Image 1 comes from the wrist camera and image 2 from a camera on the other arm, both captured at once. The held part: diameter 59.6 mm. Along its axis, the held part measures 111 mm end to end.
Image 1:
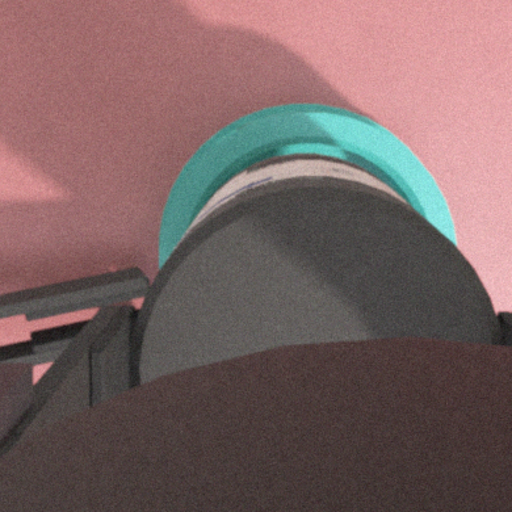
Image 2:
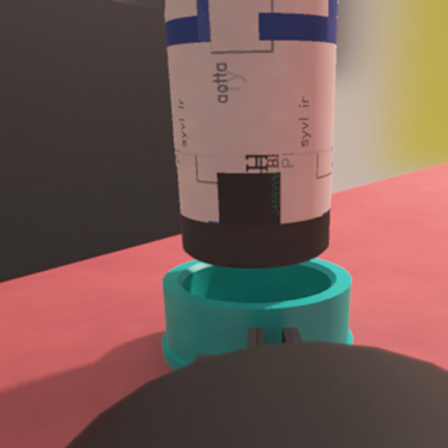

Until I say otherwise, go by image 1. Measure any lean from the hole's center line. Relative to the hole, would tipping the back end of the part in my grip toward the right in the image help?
Yes

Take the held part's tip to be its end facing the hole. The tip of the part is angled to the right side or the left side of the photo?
It is angled to the right side.

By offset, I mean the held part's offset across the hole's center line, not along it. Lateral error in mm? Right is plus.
-2 mm
